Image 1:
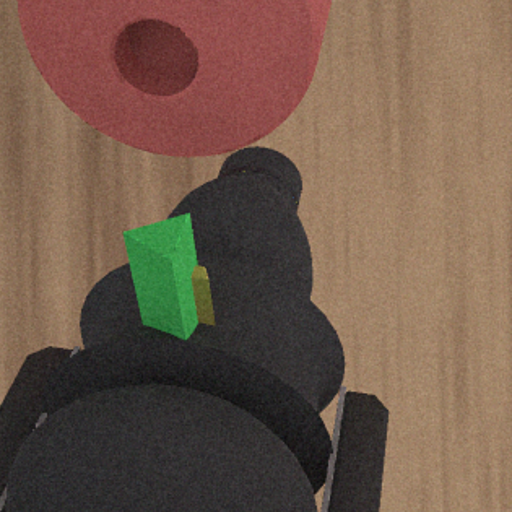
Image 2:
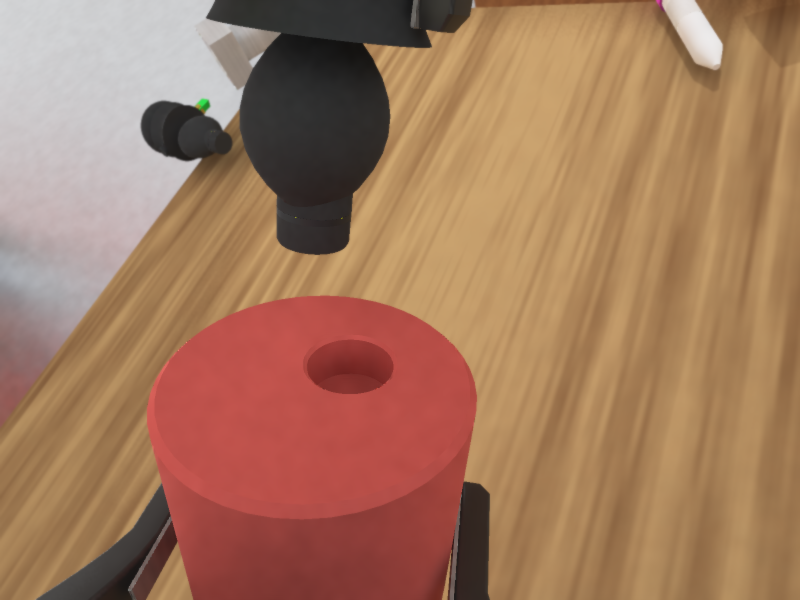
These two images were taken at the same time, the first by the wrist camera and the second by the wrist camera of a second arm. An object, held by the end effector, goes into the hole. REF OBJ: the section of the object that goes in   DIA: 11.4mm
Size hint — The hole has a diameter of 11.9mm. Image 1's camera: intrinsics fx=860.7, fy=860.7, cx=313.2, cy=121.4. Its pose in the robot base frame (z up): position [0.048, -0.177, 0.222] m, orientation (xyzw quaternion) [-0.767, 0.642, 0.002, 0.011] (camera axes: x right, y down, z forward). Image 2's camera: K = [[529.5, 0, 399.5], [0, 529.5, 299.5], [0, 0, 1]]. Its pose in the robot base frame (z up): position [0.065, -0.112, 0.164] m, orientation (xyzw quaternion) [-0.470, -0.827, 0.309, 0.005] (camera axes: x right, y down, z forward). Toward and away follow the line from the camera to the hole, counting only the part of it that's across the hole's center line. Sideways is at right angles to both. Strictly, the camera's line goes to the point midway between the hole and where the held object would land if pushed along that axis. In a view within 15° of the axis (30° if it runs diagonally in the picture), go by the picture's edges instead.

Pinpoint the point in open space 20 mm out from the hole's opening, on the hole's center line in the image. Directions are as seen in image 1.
(110, 136)
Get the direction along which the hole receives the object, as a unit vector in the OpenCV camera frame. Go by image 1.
[0.11, -0.51, 0.85]
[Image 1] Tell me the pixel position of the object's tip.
(261, 178)
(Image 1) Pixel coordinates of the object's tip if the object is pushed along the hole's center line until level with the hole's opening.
(271, 143)
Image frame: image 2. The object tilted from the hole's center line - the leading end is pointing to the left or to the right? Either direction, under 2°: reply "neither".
left
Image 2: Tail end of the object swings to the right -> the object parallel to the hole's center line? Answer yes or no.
no
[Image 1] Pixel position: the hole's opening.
(155, 60)
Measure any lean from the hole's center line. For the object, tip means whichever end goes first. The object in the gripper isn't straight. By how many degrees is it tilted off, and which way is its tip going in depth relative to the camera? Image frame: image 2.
3°, tip toward the camera
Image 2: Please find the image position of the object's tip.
(313, 240)
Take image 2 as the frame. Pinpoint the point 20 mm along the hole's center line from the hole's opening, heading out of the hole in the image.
(351, 228)
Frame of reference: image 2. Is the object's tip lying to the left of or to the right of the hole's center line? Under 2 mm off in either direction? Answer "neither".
left
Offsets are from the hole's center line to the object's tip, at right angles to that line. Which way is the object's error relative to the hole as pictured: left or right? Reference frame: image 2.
Left
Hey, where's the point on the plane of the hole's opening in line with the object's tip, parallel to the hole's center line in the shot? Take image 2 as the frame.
(314, 289)
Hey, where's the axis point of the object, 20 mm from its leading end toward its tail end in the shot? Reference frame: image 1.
(230, 286)
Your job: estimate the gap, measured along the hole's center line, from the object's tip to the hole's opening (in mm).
9.0
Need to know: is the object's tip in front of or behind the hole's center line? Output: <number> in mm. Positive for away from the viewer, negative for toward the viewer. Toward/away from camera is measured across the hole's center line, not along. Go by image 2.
19.6
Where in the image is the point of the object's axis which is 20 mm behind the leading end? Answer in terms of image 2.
(319, 108)
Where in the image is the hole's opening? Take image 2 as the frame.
(350, 362)
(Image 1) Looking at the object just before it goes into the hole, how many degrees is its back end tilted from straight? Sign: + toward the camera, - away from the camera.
-5°
